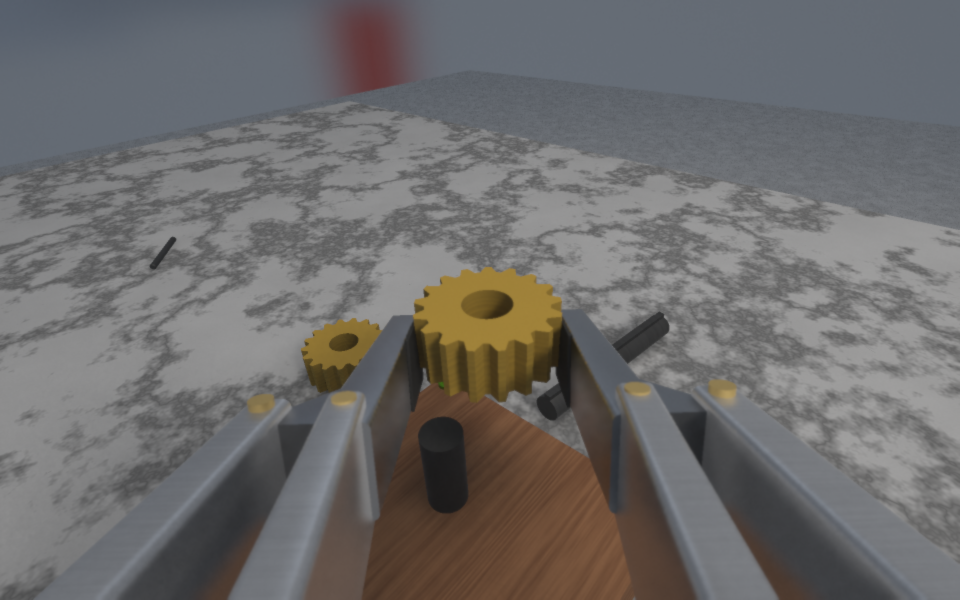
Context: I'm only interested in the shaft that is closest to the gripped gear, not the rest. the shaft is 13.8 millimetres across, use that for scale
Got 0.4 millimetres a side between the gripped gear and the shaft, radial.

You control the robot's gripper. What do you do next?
Shift the gripped gear 1.63 cm to the left and 1.09 cm nearer to the camera. Then guide it straight on.
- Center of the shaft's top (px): (440, 433)
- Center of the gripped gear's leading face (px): (488, 352)
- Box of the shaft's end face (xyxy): [418, 416, 463, 452]
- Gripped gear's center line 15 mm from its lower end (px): (487, 311)
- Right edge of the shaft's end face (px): (463, 431)
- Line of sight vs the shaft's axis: 42°
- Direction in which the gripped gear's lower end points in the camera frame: [0.04, 0.83, 0.55]
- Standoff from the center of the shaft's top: 2.11 cm
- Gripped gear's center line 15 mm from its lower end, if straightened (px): (487, 311)
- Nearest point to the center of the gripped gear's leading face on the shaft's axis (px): (434, 382)
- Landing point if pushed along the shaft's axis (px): (490, 403)
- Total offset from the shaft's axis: 1.96 cm
